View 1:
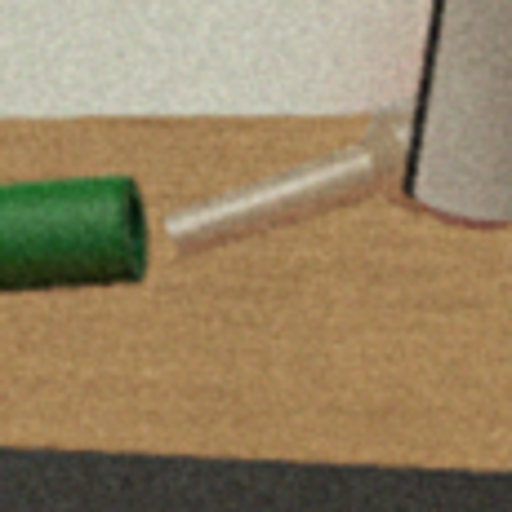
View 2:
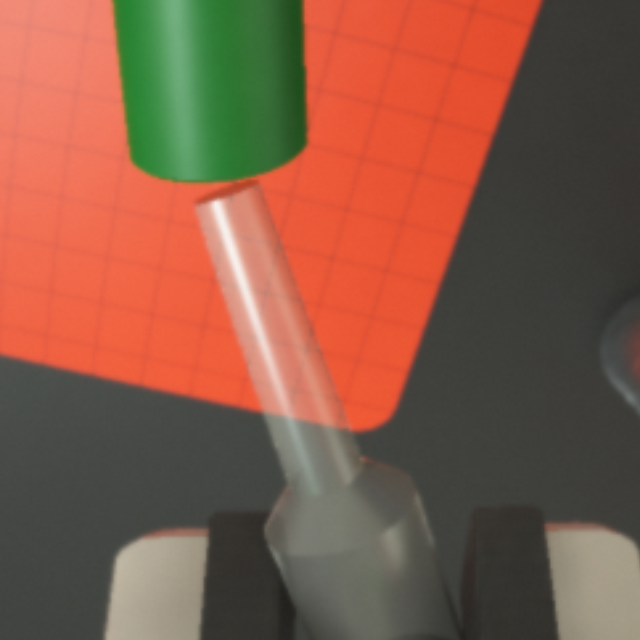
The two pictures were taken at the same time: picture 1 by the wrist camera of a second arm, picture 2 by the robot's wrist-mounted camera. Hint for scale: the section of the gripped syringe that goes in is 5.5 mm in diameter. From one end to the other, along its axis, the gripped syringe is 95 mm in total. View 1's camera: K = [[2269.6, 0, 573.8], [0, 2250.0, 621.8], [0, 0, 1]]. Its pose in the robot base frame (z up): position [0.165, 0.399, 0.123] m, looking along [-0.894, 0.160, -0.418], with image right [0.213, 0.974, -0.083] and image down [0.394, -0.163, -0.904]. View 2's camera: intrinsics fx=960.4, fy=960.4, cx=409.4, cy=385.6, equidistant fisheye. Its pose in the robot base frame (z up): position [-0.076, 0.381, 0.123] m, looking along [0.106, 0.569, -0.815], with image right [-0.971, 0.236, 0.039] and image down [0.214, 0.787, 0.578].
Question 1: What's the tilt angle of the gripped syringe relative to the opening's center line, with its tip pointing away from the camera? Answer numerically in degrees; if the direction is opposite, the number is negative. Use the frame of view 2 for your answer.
14
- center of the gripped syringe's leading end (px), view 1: (170, 237)
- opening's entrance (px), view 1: (136, 228)
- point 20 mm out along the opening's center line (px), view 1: (336, 214)
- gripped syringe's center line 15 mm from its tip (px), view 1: (313, 189)
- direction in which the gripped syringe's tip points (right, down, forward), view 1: [-0.93, 0.34, -0.11]
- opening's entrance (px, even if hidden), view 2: (219, 150)
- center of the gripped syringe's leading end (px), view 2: (226, 191)
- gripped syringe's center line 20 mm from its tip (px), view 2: (321, 461)
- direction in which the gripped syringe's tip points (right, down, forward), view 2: [-0.27, -0.88, -0.40]
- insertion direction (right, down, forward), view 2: [0.01, -0.82, -0.58]
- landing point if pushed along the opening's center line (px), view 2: (222, 143)
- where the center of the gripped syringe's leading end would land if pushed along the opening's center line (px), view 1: (138, 240)
